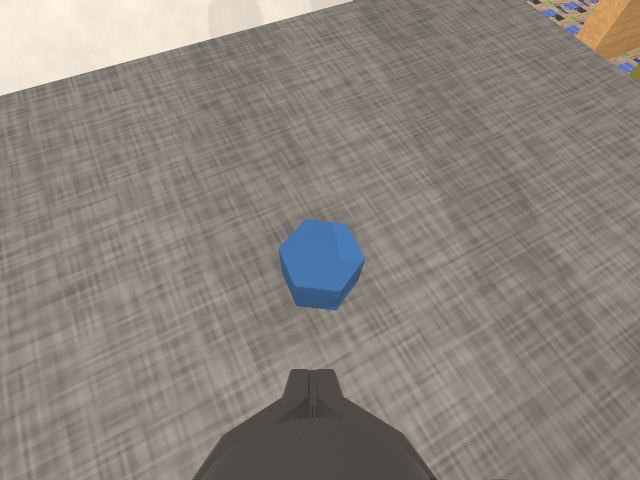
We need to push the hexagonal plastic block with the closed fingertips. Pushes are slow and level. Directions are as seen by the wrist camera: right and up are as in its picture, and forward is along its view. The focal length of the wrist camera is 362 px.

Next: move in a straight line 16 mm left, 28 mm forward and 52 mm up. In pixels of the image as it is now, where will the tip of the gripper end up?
(284, 265)

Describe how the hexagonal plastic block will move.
It slides, and turns clockwise by about 30° (seen from above).

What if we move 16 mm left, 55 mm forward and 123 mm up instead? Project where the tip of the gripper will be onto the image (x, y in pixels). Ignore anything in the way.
(287, 143)

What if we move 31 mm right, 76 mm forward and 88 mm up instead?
(361, 204)

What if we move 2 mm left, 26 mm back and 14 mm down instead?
(305, 448)

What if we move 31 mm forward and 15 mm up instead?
(313, 333)
